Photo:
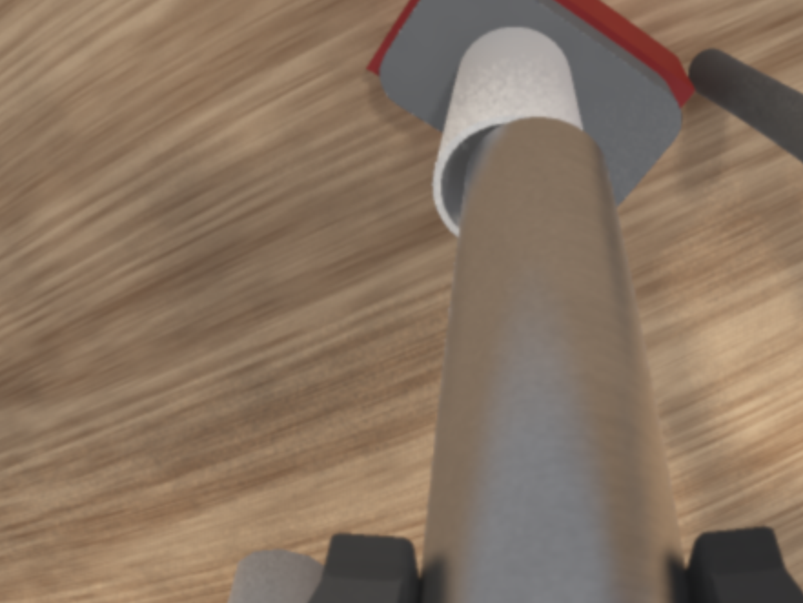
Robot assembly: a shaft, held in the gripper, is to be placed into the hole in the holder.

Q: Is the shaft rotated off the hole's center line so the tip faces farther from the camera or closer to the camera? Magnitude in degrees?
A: closer, 3°
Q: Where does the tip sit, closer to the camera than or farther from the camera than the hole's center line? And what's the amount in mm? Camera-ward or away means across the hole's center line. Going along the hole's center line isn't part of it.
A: closer, 2.3 mm
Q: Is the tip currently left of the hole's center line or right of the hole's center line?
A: right
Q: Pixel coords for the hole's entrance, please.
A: (512, 189)
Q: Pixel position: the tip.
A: (537, 181)
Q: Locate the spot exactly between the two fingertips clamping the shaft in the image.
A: (553, 571)
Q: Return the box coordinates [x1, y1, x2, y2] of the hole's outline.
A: [440, 122, 585, 250]
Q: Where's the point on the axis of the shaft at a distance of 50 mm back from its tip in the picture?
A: (544, 353)
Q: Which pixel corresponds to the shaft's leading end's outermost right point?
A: (608, 180)
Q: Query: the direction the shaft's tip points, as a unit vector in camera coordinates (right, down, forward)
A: [0.00, -0.51, 0.86]
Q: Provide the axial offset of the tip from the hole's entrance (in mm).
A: 1.0 mm
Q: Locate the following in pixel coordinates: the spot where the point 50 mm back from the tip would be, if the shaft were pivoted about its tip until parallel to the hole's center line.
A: (545, 339)
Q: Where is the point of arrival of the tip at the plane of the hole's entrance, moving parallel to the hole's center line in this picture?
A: (537, 179)
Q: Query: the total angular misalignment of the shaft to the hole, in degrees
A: 3°
